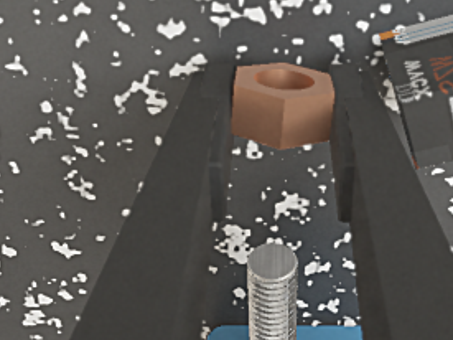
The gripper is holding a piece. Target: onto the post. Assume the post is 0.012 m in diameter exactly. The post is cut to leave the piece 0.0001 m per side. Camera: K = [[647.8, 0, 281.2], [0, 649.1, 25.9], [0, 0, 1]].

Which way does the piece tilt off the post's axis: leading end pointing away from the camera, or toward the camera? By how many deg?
12 deg toward
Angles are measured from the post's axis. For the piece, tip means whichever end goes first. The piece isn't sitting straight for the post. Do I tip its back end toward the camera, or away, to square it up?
Toward
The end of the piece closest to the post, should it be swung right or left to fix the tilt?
It should be swung right.
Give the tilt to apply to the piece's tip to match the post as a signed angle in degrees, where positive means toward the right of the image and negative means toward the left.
+5°
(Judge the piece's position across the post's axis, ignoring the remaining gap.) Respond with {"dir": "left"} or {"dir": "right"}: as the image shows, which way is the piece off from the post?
{"dir": "right"}
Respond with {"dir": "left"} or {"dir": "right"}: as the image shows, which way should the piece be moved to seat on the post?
{"dir": "left"}
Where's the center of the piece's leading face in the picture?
(279, 126)
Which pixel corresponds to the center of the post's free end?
(272, 260)
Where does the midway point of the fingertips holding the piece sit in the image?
(281, 88)
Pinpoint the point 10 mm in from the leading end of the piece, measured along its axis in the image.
(284, 80)
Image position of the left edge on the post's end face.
(247, 260)
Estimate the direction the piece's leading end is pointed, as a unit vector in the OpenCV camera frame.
[-0.09, 0.97, 0.25]
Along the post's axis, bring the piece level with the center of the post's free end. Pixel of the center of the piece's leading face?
(280, 263)
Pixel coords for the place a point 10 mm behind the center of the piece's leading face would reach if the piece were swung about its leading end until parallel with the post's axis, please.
(279, 84)
